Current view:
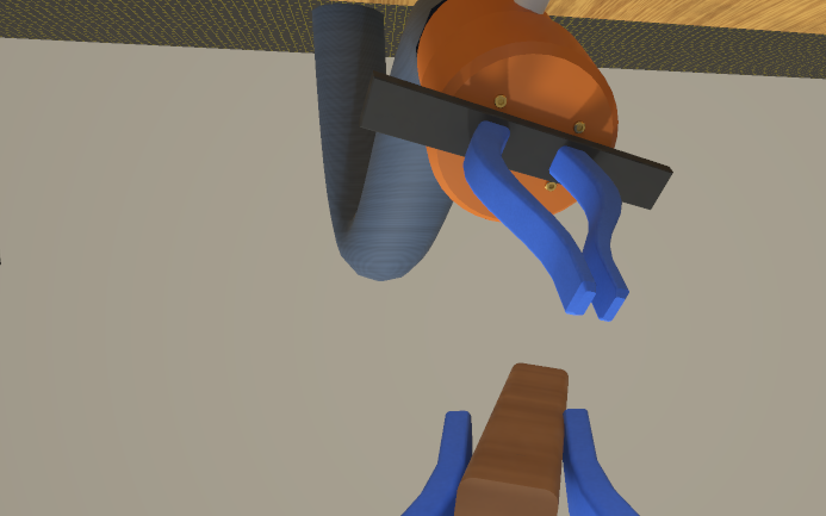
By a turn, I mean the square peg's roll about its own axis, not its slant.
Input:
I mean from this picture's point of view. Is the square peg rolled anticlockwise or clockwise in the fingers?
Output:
clockwise
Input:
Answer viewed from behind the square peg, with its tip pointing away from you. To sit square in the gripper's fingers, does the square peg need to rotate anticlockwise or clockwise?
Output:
anticlockwise
